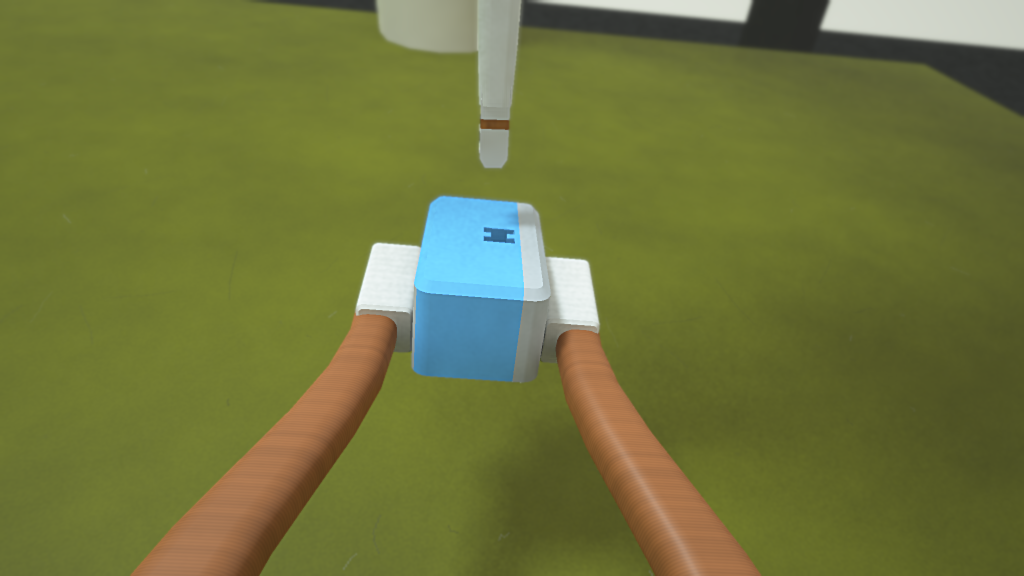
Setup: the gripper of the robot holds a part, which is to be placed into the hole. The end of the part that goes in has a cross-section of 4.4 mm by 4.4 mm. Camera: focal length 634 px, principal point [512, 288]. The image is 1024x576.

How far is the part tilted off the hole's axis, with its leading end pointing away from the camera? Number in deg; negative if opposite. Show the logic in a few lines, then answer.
If it were straight, the part would be seen about 70° from end-on
It's seen about 73° from end-on
Its back end leans 73 - 70 = 3° further from the camera, so its leading end points nearer to the camera
Final answer: -3

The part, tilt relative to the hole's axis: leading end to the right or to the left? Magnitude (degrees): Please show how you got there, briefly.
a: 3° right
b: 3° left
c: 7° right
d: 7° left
Leading end at [492, 165]
20 mm back along its center line: [498, 30]
If it were straight, that would be at [505, 32]
The difference has a component of 7.6 px to the left
At about 6.97 px/mm, that's 7.6 / 6.97 = 1.1 mm
Its back end leans asin(1.1 / 20) = 3° that way, so its leading end points to the right
Final answer: a

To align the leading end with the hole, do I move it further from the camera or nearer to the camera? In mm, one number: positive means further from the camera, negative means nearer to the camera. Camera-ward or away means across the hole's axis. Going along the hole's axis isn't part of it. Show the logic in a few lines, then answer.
Leading end at [492, 165], hole at [499, 235]
Gap along the axis ≈ 10.2 mm
Pushed straight in, it lands at [487, 223]
Its miss has a component of 10.6 px further from the camera
Scale that way ≈ 2.65 px/mm
Offset = 10.6 / 2.65 = 4.0 mm
Final answer: -4.0

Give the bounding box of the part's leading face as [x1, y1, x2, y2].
[484, 162, 501, 168]

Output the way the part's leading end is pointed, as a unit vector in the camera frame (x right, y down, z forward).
[-0.05, 0.88, 0.47]
